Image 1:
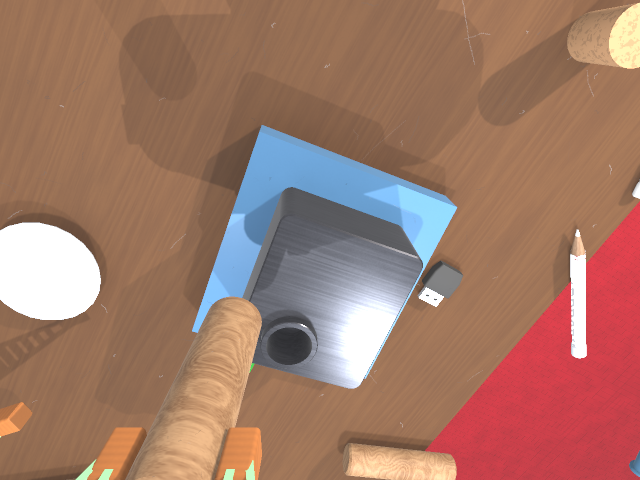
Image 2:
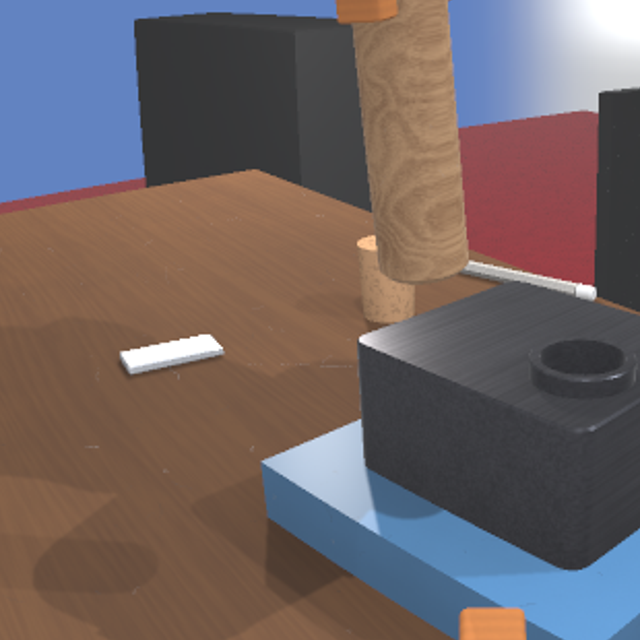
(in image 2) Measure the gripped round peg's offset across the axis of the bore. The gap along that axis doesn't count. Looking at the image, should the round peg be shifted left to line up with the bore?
No
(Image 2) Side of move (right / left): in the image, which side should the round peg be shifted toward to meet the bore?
Right
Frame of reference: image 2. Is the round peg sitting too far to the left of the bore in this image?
Yes
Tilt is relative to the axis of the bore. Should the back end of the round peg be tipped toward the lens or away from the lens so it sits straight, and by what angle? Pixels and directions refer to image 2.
Away from the lens, 3°
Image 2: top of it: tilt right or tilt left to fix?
right
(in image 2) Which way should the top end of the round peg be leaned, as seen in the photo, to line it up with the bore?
Right
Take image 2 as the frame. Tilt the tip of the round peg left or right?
Left
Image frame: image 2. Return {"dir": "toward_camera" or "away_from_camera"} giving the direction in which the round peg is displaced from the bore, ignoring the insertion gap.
{"dir": "toward_camera"}
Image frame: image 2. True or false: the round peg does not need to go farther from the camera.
False
